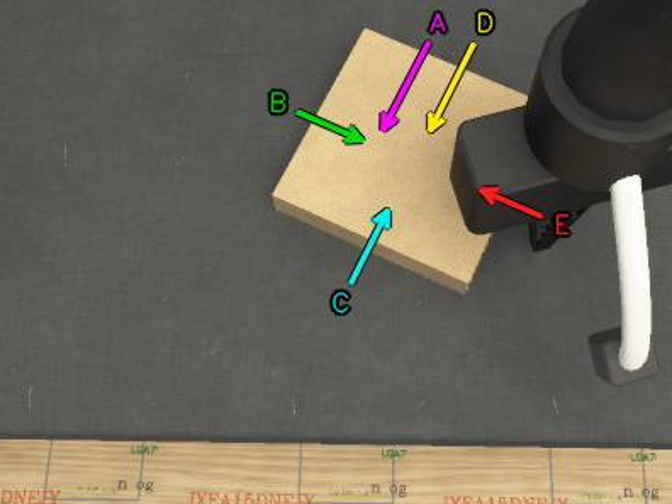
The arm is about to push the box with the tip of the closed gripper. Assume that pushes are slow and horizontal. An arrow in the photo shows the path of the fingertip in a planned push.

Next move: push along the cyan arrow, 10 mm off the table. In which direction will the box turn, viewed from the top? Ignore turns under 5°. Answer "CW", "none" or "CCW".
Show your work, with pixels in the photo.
The push goes from (351, 282) to (387, 211).
In the photo, it goes mostly up.
The center of mass is at (413, 156).
The push's line passes through the center of mass.
Pushing up, through the center of mass, slides it with almost no turn.
Answer: none
